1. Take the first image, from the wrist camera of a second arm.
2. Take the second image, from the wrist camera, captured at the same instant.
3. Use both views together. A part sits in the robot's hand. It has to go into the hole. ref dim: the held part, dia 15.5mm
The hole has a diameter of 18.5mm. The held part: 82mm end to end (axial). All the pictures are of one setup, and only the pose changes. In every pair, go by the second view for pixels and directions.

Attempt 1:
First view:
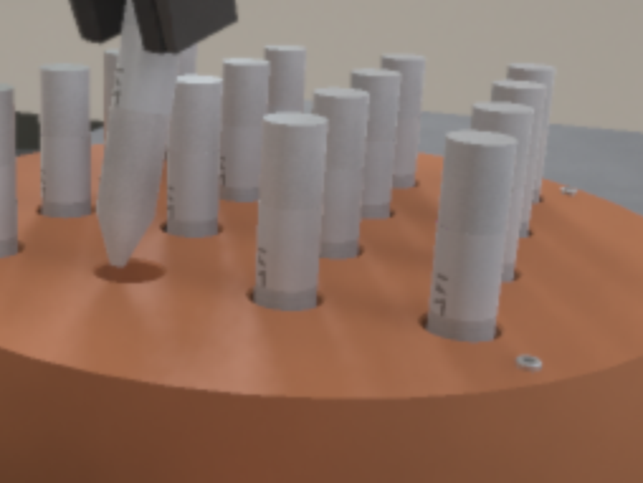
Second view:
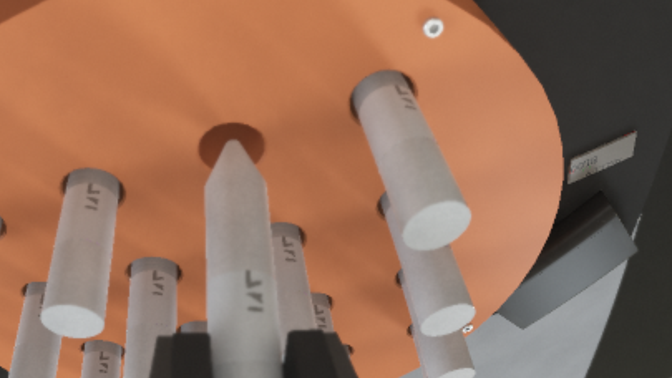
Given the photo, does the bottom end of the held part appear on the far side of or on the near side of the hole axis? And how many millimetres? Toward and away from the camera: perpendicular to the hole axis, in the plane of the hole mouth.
4 mm to the near side
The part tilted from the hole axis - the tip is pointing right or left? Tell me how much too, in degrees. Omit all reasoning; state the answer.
2° right
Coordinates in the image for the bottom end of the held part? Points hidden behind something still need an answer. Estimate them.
(232, 144)
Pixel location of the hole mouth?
(231, 150)

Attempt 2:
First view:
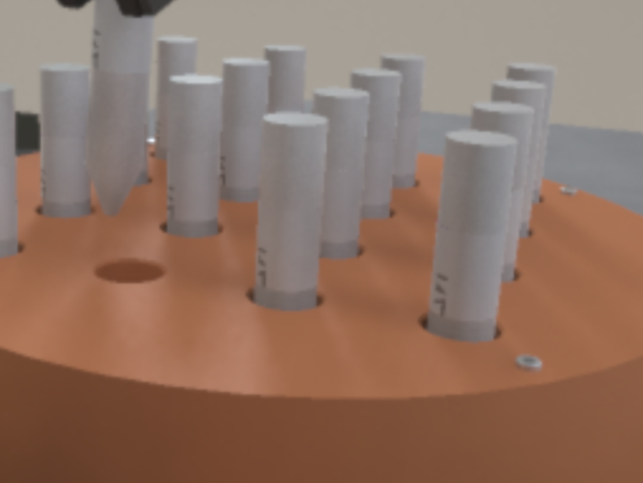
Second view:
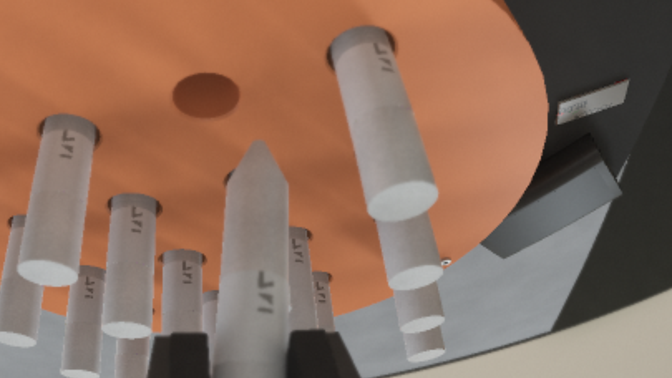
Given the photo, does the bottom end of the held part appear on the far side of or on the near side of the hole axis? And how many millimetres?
7 mm to the far side
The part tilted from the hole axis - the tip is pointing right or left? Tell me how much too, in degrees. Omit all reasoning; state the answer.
6° right
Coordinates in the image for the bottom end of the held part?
(258, 144)
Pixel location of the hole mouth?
(206, 98)
